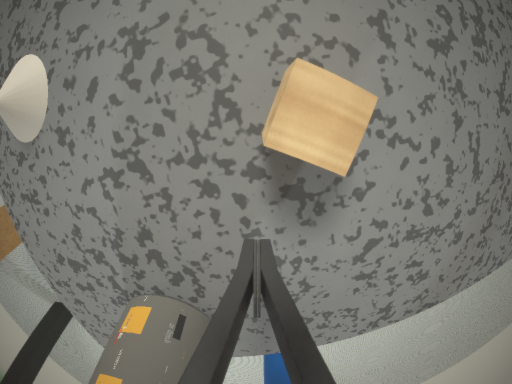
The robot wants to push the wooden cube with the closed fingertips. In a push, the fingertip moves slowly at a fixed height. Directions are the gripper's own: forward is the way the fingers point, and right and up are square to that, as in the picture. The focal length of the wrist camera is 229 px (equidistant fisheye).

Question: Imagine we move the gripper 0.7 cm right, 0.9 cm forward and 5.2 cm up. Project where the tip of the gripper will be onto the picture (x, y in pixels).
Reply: [275, 133]

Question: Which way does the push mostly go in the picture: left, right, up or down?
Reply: up

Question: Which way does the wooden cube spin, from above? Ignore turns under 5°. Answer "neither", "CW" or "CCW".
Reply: CW
